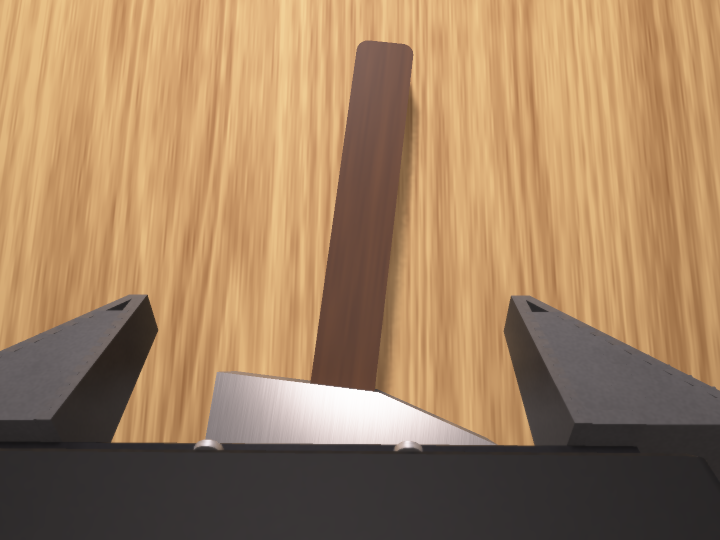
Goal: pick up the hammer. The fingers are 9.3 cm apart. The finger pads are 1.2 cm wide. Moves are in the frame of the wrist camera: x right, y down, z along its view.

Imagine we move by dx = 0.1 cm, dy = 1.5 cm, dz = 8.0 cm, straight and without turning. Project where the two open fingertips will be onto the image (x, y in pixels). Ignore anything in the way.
(233, 332) and (454, 333)

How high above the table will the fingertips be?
0.7 cm

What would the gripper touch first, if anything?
The hammer

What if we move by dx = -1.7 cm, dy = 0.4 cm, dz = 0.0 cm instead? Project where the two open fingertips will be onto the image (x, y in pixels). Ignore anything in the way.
(89, 327) and (442, 328)

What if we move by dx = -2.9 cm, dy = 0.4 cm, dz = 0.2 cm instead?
(48, 327) and (395, 329)
